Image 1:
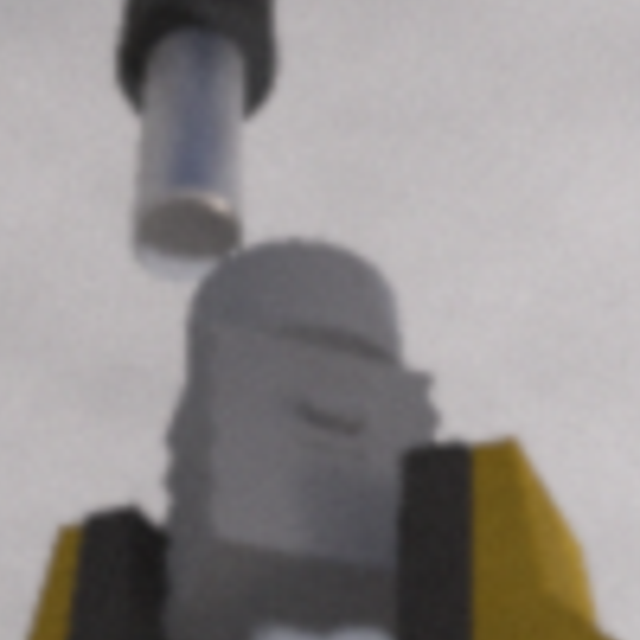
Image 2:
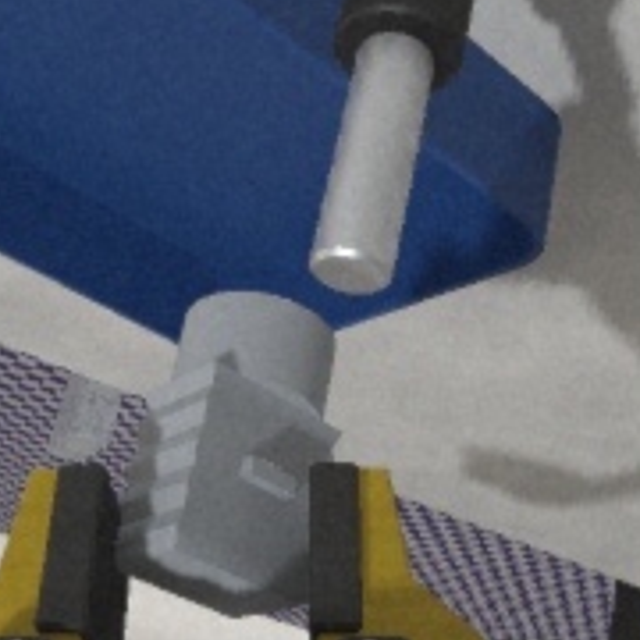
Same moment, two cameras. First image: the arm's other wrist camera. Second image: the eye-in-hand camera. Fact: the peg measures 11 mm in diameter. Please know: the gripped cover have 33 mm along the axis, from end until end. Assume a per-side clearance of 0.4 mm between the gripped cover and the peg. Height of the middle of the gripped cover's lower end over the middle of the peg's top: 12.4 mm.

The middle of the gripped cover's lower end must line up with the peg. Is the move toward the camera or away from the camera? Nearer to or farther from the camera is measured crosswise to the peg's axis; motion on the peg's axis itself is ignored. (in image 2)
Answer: away

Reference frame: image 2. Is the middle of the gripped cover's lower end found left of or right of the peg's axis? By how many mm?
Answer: 9 mm left

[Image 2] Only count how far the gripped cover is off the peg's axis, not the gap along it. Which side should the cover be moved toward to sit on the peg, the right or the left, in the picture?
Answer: right

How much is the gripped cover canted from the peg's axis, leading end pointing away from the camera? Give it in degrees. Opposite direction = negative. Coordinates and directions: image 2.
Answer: 5.2

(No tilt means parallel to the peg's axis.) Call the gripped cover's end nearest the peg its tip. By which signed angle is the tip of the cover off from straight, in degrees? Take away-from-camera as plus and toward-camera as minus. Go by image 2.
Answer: +5.2°
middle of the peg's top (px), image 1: (186, 241)
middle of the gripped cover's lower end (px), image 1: (293, 319)
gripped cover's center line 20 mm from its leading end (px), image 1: (301, 483)
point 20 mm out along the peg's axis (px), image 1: (181, 369)
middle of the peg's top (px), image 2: (349, 275)
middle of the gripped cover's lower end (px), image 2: (261, 333)
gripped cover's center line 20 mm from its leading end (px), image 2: (230, 477)
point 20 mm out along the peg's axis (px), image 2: (319, 413)
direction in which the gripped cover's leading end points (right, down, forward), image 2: [0.17, -0.88, 0.44]
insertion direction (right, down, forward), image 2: [0.20, -0.91, 0.35]
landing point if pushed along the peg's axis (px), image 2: (282, 247)
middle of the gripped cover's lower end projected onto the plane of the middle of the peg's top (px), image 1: (289, 243)
